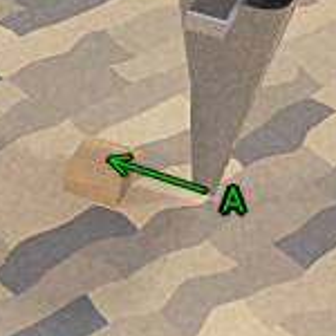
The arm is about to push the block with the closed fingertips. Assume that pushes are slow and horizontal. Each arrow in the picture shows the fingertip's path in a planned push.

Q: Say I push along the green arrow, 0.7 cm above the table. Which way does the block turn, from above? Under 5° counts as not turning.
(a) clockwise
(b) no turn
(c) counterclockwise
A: c
